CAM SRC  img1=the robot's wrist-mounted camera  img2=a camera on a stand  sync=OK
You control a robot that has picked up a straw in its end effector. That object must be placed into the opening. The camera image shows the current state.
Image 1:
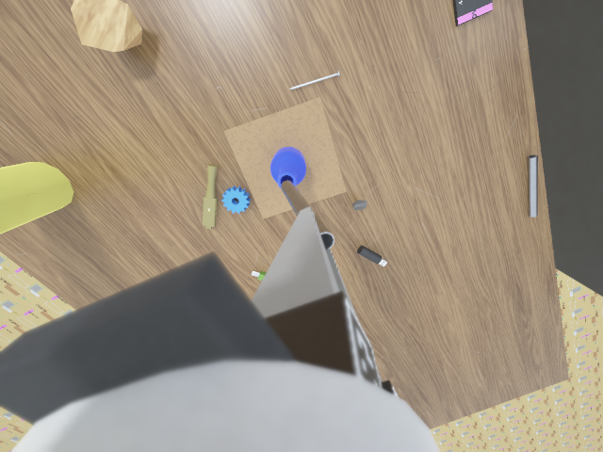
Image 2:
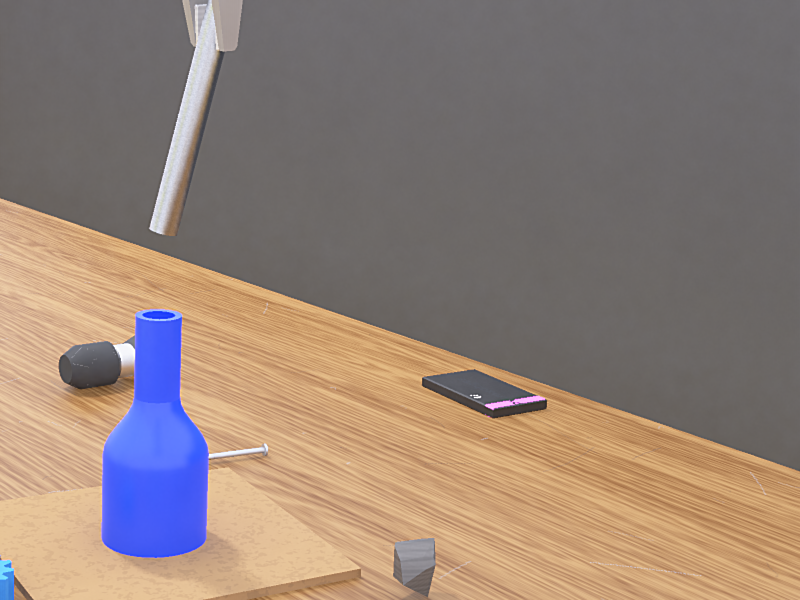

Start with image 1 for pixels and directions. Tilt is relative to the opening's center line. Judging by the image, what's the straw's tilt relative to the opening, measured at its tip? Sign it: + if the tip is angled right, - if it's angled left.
-13°
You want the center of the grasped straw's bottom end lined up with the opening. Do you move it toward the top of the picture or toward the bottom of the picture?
Down
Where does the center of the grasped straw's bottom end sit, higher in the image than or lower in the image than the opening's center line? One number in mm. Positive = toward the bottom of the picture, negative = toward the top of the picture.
-3.9
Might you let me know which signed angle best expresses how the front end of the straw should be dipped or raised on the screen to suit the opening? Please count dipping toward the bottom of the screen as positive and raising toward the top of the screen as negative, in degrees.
+2°
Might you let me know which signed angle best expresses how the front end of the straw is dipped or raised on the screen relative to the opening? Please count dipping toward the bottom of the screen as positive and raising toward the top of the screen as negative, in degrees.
-2°
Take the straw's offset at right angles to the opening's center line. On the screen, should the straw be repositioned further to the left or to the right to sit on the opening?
It should be repositioned further to the left.
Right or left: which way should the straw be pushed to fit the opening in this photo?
It should be pushed to the left.
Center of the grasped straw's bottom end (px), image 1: (287,186)
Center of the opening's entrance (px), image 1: (286,181)
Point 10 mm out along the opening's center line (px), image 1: (286,184)
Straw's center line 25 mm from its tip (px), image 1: (294,197)
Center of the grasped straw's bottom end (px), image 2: (163,231)
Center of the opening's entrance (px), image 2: (158,315)
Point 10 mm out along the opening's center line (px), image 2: (159,288)
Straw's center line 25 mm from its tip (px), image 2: (180,165)
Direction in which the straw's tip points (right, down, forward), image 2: [-0.28, 0.94, 0.20]
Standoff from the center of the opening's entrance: 30.2 mm
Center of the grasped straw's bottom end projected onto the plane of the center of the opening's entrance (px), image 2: (161,312)
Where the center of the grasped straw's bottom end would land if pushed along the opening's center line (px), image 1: (288,177)
